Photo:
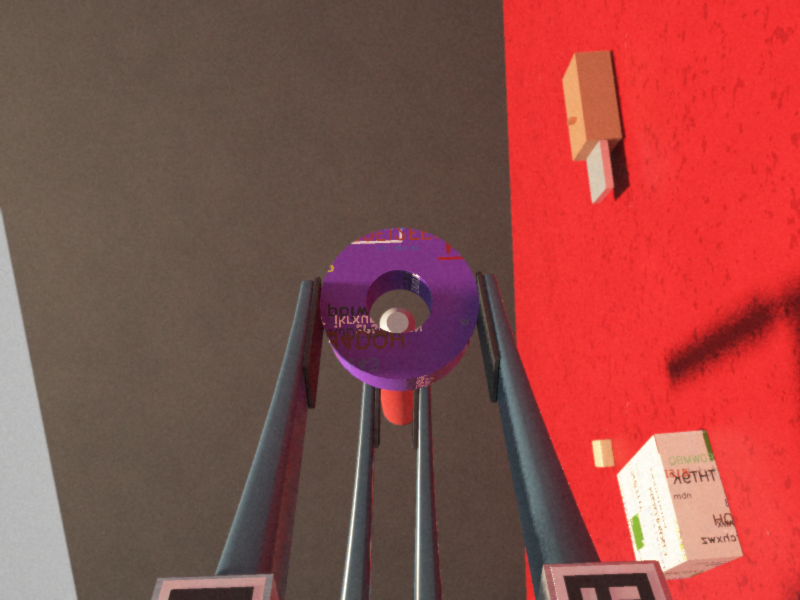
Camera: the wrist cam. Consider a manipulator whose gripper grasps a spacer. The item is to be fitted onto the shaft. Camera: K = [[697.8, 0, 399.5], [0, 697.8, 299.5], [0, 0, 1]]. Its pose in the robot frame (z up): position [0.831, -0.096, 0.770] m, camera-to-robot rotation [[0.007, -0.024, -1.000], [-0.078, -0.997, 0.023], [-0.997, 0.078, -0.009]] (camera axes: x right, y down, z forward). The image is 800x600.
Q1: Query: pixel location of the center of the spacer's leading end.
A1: [399, 318]
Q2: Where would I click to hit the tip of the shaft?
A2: [397, 322]
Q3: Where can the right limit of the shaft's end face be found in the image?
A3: [408, 322]
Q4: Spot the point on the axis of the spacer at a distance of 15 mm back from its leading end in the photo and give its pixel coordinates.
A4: [399, 301]
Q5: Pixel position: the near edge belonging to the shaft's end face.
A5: [397, 333]
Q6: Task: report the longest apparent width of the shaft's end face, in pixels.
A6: 22 px
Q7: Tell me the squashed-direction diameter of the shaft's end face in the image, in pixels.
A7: 21 px
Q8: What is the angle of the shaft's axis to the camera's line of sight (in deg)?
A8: 16 degrees
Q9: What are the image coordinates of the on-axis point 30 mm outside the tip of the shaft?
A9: [395, 287]
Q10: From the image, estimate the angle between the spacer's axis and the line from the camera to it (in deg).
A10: 17 degrees
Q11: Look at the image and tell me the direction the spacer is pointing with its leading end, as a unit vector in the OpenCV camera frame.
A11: [0.01, 0.31, 0.95]
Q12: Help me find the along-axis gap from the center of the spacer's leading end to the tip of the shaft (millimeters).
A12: 11 mm
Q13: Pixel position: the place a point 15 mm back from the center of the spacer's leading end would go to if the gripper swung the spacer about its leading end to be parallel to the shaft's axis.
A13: [399, 301]
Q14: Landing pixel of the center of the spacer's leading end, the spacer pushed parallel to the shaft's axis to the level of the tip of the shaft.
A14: [400, 329]
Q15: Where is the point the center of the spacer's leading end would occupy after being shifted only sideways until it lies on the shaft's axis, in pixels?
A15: [396, 311]
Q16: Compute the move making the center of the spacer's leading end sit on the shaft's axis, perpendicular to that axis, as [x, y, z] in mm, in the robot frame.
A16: [-0.6, 2.0, 0.6]
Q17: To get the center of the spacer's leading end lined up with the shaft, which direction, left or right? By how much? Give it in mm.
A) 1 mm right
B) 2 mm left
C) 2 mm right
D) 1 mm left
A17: D
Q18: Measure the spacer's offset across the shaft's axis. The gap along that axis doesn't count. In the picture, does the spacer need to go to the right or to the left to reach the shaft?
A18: It needs to go to the left.
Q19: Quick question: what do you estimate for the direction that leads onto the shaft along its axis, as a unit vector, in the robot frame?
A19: [-0.96, -0.29, 0.01]
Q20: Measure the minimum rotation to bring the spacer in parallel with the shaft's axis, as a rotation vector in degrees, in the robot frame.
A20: [0, 0, 0]
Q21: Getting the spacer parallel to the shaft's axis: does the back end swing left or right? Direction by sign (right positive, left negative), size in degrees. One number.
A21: 0
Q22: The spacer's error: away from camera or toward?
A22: Toward the camera.
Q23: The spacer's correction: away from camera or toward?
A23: Away from the camera.
